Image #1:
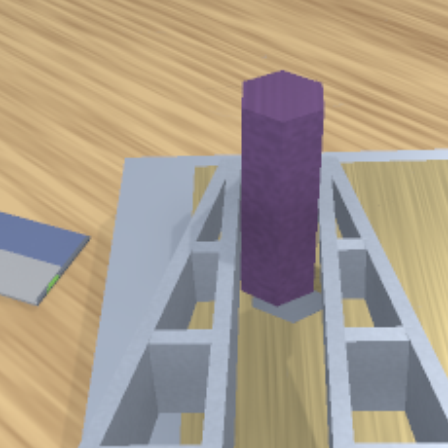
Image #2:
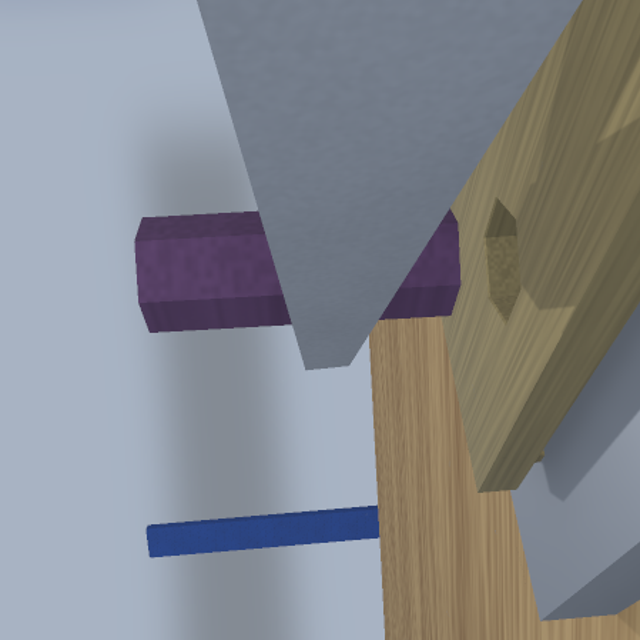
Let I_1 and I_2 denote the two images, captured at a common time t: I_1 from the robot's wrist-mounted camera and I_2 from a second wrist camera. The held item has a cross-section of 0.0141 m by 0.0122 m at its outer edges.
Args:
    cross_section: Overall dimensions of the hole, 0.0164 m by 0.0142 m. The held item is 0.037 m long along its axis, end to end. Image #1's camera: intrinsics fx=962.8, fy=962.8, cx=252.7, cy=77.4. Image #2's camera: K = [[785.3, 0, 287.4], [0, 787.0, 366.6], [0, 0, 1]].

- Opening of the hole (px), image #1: [291, 287]
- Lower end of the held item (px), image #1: [276, 276]
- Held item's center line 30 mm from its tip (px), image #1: [281, 134]
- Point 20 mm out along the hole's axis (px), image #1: [291, 202]
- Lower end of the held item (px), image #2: [448, 258]
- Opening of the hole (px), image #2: [500, 261]
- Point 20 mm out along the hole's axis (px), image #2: [348, 273]
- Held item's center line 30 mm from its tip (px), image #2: [204, 272]
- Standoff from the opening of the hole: 8 mm
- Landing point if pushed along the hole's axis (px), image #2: [514, 253]
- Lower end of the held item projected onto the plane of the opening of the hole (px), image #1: [277, 310]

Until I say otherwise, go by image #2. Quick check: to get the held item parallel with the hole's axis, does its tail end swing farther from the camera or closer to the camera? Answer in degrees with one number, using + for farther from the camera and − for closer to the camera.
-1

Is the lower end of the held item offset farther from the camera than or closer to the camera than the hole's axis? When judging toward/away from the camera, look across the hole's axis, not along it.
Closer

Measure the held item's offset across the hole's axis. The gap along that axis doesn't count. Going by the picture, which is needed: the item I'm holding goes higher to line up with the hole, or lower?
lower

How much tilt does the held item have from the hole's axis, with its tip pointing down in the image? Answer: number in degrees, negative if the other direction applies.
+1

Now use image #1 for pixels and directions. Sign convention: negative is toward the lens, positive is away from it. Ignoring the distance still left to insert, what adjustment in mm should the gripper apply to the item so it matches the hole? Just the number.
5

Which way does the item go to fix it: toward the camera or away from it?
Away from the camera, 5 mm.
